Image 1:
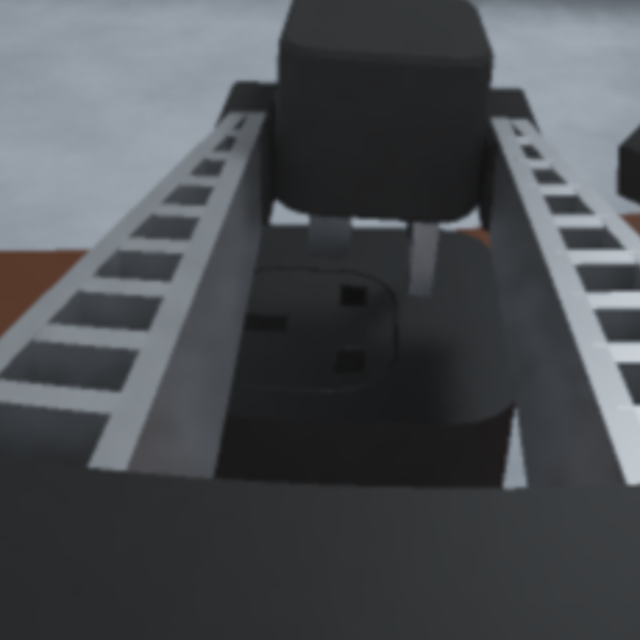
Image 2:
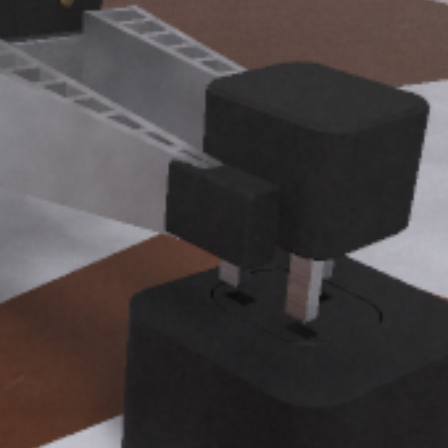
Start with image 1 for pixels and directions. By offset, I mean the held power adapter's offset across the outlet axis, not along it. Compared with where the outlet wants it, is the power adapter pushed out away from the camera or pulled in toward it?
Pushed out
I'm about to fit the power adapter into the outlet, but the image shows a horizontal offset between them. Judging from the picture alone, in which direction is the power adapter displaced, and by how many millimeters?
Right, 12 mm.
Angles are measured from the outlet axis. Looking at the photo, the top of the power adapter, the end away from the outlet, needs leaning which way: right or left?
left
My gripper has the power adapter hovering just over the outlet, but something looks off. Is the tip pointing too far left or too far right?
Too far left.
